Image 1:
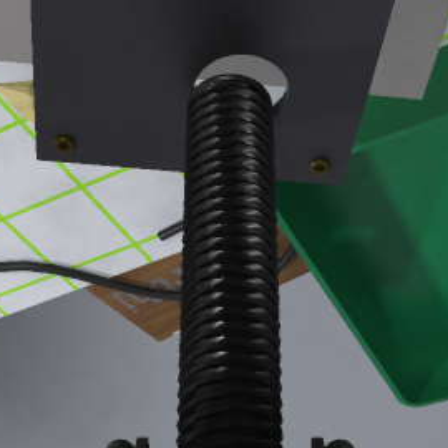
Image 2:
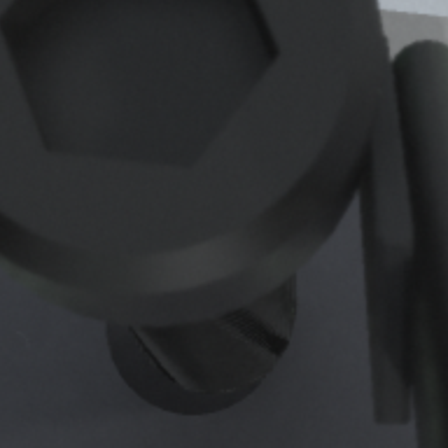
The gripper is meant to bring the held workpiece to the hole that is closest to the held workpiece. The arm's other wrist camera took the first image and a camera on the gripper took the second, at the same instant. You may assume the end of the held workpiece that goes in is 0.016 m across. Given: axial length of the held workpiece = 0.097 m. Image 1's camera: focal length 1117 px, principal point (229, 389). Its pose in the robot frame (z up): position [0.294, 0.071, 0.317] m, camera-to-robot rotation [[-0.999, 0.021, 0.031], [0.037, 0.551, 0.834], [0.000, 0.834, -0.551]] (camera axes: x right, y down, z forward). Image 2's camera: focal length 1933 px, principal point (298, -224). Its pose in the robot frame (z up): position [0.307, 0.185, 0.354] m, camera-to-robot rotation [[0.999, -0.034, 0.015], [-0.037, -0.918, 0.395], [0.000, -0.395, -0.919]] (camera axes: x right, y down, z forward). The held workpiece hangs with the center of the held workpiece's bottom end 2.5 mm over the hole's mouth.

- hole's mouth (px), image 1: (241, 92)
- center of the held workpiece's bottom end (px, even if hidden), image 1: (229, 105)
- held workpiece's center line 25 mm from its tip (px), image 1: (229, 207)
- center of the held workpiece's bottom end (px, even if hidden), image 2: (215, 310)
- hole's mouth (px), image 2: (194, 321)
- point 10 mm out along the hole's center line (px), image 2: (189, 307)
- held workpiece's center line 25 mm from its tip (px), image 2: (203, 268)
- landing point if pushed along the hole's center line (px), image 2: (216, 314)
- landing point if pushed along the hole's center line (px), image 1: (229, 95)

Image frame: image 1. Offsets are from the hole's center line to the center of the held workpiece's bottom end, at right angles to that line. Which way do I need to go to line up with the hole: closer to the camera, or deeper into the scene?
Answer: Closer to the camera.

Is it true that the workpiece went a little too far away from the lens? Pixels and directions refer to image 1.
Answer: Yes

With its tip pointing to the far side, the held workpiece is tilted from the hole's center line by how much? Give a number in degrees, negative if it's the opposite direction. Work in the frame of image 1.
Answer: 0.0

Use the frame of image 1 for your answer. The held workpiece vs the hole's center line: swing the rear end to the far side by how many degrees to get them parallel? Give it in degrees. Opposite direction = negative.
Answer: 0.0
